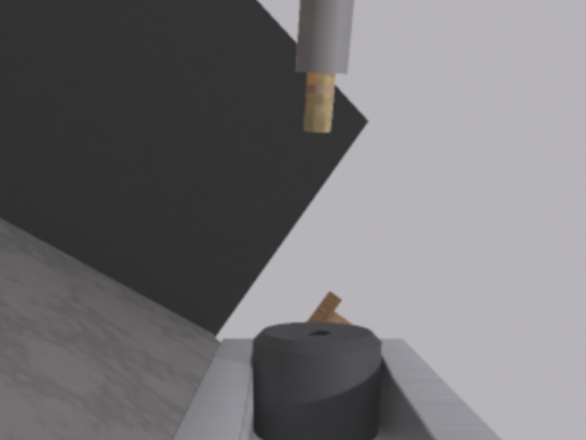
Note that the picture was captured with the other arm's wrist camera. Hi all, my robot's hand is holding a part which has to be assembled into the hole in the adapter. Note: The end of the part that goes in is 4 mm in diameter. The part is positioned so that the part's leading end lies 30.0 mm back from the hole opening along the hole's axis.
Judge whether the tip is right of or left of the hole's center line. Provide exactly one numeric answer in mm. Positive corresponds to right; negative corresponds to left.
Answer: -0.4

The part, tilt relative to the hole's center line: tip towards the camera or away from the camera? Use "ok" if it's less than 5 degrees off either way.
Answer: away

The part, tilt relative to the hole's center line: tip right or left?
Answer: left

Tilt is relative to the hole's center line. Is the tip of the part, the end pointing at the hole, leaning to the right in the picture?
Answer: No
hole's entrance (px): (315, 332)
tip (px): (316, 131)
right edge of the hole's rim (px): (330, 333)
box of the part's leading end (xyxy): [303, 129, 330, 132]
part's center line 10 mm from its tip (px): (322, 55)
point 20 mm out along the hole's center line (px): (318, 201)
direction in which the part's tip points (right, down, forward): [-0.04, 0.91, 0.42]
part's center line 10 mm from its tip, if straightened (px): (317, 57)
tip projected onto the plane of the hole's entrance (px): (313, 332)
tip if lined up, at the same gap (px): (319, 130)
